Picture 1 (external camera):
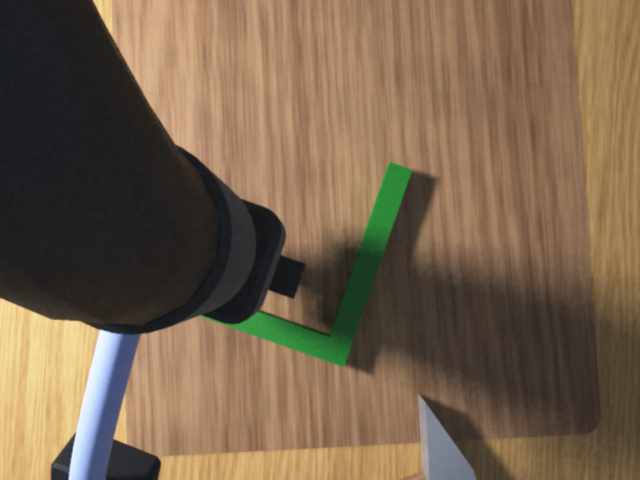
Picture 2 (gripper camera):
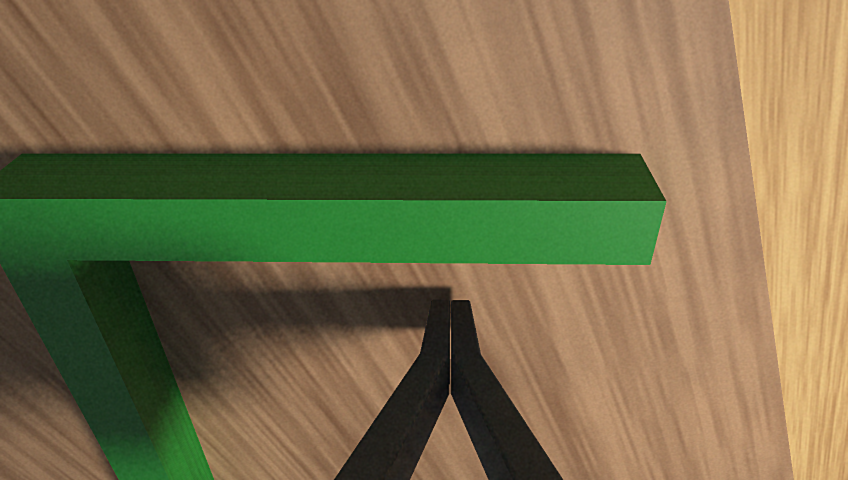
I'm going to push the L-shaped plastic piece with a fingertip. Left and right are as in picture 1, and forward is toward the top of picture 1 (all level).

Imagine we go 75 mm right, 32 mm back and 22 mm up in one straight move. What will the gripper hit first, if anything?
Nothing
